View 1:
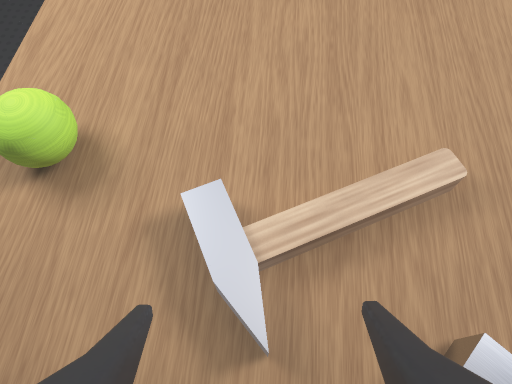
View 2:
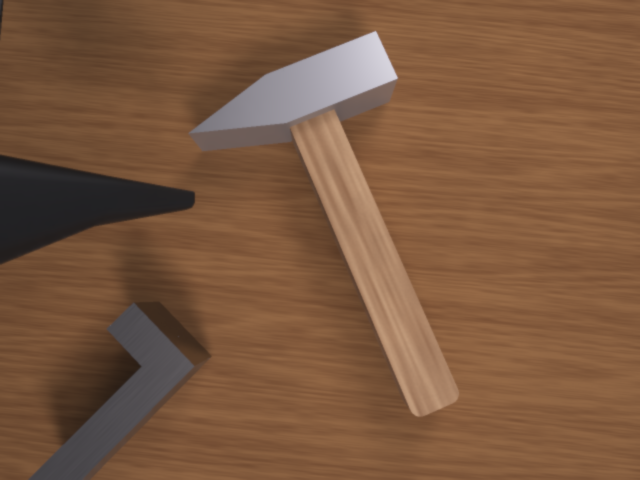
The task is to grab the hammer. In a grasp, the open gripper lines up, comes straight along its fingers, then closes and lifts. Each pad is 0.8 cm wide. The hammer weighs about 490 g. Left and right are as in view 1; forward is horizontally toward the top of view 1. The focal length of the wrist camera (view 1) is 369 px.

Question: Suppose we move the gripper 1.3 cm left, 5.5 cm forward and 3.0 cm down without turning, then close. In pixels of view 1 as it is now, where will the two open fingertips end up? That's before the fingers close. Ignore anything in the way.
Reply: (156, 219) and (312, 216)

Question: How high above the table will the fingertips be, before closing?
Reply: 3.7 cm

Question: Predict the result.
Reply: The fingers miss it, and close on air.
